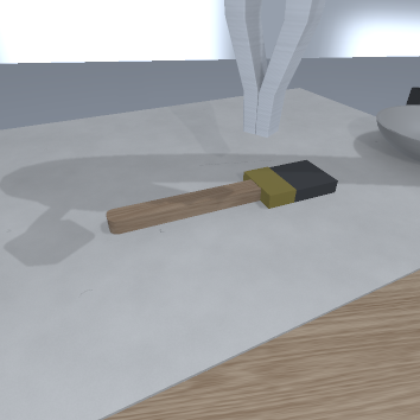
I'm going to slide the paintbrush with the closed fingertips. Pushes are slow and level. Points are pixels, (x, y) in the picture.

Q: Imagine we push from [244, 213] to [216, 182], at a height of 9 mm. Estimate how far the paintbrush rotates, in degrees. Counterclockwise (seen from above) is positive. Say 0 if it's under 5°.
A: -28
